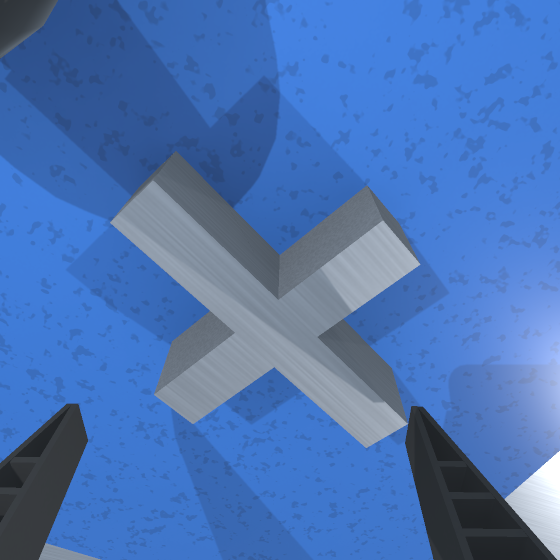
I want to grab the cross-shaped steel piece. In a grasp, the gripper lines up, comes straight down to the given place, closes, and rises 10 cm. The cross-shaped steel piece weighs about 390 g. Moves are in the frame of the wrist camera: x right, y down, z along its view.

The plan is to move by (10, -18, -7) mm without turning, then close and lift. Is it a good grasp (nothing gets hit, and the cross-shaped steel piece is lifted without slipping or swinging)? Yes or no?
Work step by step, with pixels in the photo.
Open fingertips: (111, 355) and (456, 357)
Their height above the table: 28 mm
Way in: clear.
Between the pads: nothing. They close 4 mm short of it.
Answer: No

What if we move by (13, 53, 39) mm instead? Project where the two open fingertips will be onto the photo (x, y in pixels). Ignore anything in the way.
(169, 547) and (416, 550)
